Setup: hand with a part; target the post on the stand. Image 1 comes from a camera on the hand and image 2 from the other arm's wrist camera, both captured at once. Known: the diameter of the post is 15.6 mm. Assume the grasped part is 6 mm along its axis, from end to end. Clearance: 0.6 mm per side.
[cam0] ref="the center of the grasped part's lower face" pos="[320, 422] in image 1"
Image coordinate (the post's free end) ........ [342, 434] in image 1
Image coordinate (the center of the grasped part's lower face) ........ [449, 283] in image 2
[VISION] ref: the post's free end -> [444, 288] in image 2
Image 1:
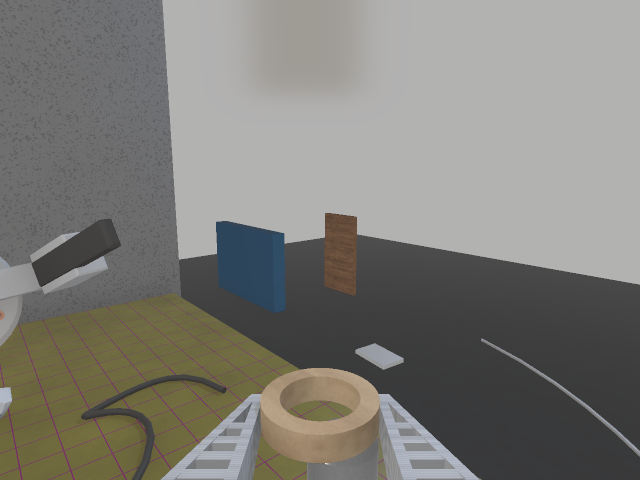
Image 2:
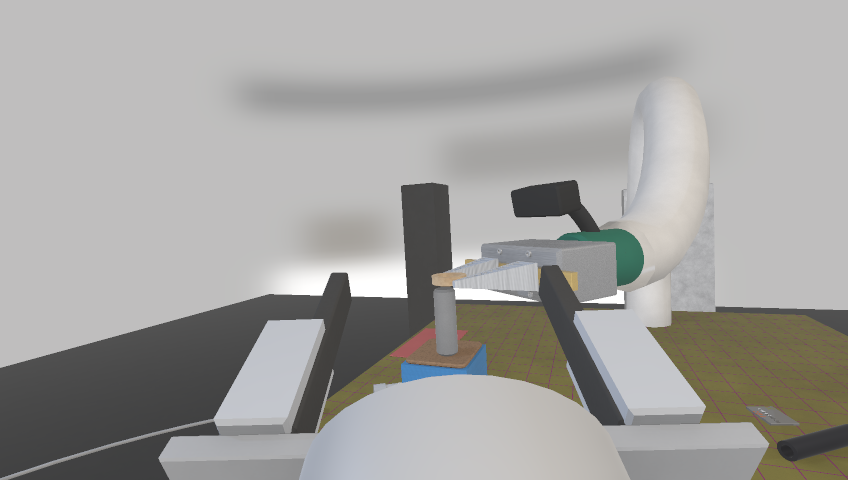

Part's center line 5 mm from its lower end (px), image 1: [320, 401]
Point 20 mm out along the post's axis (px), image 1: [343, 348]
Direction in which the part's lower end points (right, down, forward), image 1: [0.00, 0.98, 0.18]
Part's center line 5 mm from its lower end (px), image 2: [449, 276]
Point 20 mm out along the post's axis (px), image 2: [442, 260]
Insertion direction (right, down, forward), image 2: [0.06, 1.00, 0.06]
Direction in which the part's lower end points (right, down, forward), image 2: [0.06, 1.00, 0.06]
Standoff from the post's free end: 4.2 mm
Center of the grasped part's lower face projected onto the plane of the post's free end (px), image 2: [449, 289]
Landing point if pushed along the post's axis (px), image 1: [320, 440]
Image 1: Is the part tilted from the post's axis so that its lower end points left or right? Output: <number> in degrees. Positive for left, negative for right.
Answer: 0
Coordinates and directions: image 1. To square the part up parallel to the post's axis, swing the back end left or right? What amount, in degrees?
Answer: 0°
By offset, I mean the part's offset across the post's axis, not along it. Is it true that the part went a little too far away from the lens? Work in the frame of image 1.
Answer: No
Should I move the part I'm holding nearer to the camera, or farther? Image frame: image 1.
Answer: I should move it farther.
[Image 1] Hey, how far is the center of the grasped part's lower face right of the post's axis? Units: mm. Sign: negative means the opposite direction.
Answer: -4.9
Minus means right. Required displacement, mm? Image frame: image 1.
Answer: -4.9 mm
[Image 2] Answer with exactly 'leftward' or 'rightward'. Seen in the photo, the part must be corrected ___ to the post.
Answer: leftward
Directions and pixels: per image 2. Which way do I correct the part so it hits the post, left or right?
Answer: left
